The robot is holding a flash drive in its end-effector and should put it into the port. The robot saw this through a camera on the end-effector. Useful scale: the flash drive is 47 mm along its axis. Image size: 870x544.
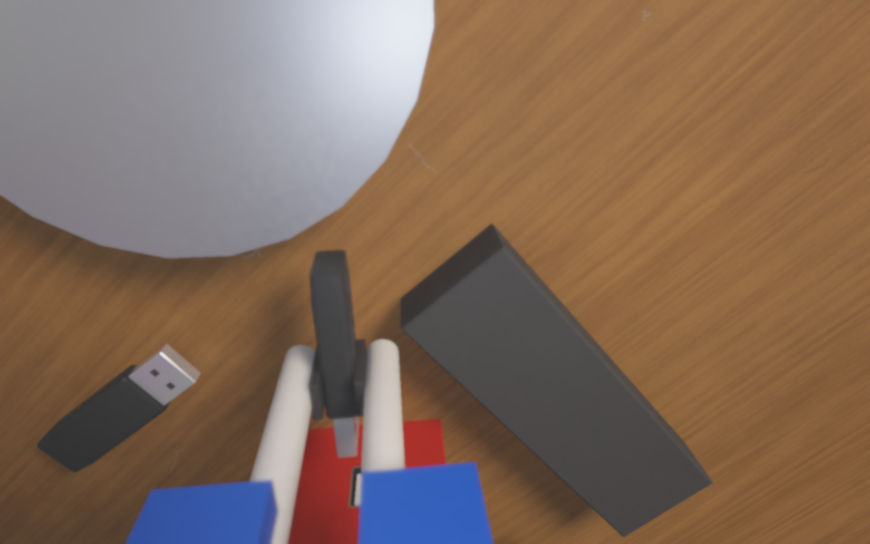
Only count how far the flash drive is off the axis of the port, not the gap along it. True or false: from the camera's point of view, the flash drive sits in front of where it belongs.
False
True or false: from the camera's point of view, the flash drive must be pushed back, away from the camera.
False
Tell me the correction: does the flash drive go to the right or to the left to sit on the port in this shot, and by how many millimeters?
To the right, 1.6 millimeters
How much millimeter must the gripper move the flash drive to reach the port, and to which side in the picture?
1.6 mm to the right
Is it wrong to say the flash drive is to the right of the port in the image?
Yes
